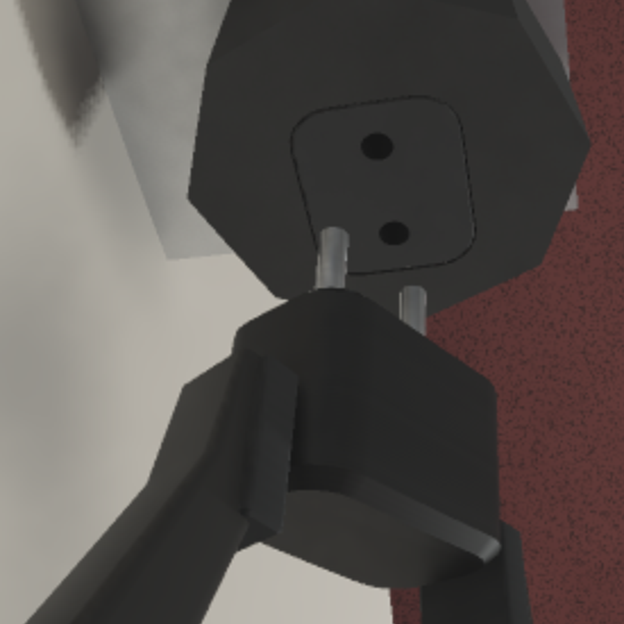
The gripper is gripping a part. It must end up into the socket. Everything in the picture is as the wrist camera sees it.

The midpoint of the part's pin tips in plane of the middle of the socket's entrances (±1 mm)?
no
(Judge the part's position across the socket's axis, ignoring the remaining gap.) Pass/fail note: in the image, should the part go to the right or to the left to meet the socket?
To the right
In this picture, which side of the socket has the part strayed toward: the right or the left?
It has strayed toward the left.
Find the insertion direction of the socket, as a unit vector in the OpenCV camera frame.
[0.03, -0.51, 0.86]
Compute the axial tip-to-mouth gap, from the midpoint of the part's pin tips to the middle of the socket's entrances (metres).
0.0172
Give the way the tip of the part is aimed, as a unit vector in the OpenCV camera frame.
[0.06, -0.66, 0.75]
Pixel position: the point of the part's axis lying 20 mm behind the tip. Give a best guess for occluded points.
(369, 367)
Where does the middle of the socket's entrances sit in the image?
(385, 191)
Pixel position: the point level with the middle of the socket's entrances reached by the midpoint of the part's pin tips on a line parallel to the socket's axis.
(376, 201)
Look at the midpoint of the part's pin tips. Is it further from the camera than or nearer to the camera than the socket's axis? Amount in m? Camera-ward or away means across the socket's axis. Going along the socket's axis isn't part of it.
0.0021 m further
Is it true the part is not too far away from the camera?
No
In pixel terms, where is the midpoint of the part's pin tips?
(375, 263)
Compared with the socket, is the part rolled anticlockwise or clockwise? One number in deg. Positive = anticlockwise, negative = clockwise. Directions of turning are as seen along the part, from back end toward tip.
32.1
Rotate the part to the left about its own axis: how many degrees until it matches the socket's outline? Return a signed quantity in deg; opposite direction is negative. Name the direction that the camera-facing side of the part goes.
-32.1
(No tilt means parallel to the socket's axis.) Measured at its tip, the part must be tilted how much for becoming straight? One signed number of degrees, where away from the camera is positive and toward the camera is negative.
+11.2°
